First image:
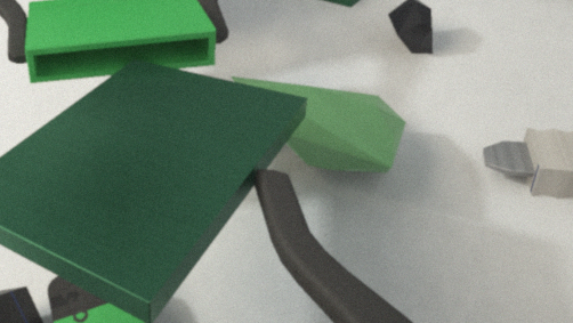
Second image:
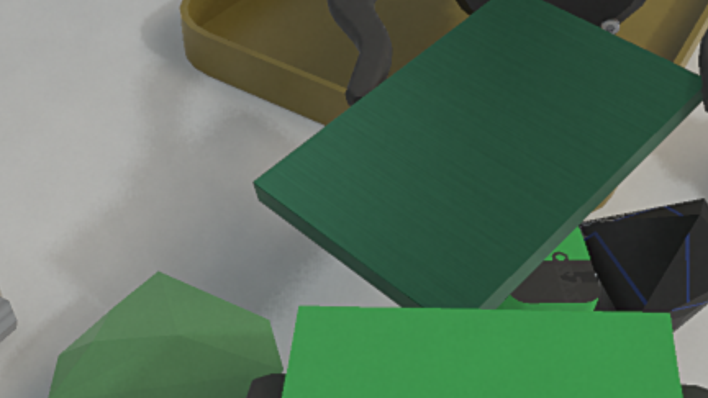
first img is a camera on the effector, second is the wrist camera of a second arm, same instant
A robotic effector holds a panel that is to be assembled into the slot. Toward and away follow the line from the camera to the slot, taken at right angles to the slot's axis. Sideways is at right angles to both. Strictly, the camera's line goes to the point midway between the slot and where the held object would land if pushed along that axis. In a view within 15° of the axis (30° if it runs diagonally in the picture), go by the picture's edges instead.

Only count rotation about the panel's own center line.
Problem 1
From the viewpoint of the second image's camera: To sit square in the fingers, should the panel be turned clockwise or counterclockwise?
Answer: counterclockwise
